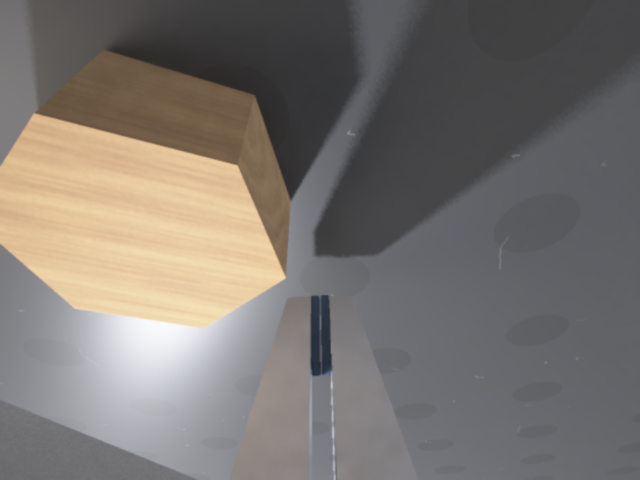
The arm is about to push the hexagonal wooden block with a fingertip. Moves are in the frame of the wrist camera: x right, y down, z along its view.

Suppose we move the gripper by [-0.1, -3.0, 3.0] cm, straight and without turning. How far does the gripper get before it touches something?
About 1.0 cm

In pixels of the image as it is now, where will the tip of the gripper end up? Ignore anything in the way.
[318, 203]

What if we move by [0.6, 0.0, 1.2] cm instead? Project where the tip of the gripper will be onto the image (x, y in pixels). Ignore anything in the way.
[340, 296]

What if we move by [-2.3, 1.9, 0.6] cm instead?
[241, 364]

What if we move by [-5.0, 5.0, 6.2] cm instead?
[206, 392]

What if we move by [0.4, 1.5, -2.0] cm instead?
[336, 385]
